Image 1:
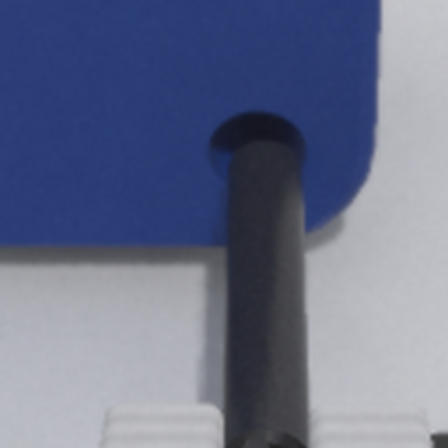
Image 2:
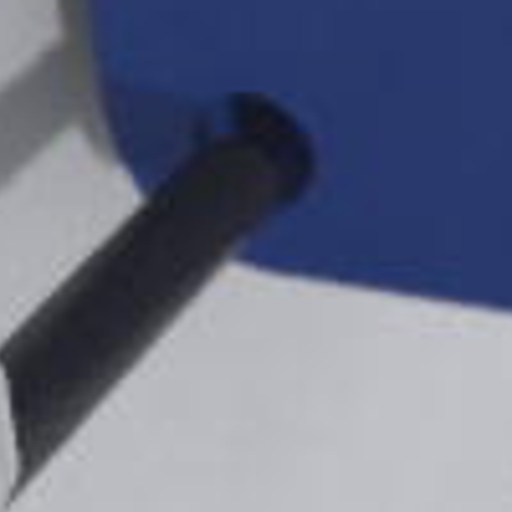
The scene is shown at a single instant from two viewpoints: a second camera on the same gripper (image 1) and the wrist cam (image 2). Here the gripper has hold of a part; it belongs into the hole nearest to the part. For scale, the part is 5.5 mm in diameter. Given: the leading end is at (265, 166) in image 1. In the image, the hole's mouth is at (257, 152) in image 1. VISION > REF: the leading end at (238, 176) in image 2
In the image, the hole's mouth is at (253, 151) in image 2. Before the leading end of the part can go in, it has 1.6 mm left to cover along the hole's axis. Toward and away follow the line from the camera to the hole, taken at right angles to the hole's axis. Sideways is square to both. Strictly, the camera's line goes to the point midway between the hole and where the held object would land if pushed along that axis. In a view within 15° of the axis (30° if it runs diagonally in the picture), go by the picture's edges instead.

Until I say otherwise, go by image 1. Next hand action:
It's lined up and straight, so guide it straight in.
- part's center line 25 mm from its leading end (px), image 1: (265, 418)
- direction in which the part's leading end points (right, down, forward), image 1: [0.00, -0.51, 0.86]
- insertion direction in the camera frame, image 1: [0.00, -0.51, 0.86]
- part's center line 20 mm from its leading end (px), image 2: (35, 392)
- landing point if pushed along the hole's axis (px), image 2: (253, 160)
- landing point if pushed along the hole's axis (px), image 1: (265, 152)
